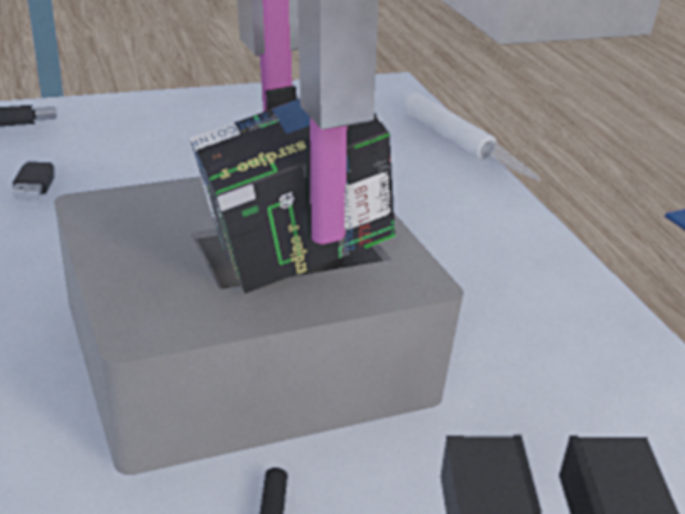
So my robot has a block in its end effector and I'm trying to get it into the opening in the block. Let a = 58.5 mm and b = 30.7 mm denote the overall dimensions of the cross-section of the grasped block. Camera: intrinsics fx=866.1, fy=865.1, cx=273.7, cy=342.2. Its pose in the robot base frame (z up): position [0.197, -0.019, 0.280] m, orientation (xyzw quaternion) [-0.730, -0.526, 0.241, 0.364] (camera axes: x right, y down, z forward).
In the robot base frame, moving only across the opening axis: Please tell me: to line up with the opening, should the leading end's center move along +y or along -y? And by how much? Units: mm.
0.4 mm +y
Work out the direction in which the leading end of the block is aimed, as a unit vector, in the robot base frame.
[-0.20, 0.26, -0.95]
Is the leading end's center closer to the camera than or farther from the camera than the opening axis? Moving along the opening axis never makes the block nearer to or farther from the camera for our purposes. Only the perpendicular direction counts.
Closer
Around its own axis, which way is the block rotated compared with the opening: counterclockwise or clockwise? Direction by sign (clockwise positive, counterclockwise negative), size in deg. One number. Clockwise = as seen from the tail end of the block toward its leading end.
0
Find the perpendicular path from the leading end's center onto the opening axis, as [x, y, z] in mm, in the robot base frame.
[-16.6, 0.4, 0.0]
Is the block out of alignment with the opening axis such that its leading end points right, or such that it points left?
Right
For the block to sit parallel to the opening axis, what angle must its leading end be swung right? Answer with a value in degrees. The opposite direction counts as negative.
-9
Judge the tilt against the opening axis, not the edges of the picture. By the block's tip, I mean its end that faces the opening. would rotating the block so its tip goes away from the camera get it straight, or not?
no
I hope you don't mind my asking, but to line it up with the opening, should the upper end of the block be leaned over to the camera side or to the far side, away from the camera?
Far side
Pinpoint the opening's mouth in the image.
(289, 245)
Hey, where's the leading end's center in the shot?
(305, 238)
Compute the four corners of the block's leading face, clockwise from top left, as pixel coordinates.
(221, 238), (360, 186), (393, 237), (246, 293)
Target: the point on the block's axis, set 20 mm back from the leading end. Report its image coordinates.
(298, 199)
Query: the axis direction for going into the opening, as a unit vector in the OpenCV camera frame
[-0.03, 0.79, 0.62]
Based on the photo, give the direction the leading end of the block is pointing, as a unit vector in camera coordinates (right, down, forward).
[0.15, 0.58, 0.80]
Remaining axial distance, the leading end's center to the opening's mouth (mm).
13.4 mm
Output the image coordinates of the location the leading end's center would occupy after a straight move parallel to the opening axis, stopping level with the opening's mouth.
(303, 268)
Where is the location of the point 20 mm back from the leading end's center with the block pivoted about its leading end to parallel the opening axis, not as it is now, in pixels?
(308, 189)
